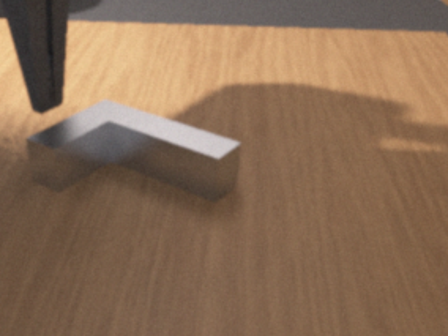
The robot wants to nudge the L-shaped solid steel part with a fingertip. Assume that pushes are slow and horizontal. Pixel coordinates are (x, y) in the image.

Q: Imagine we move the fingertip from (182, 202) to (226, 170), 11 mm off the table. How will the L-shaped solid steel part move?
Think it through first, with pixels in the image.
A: In the image, it goes mostly right.
The center of mass is at (130, 148).
The push's line passes below the center of mass.
Pushing right, below the center of mass, turns it counterclockwise.
Answer: It slides, and turns counterclockwise by about 20° (seen from above).
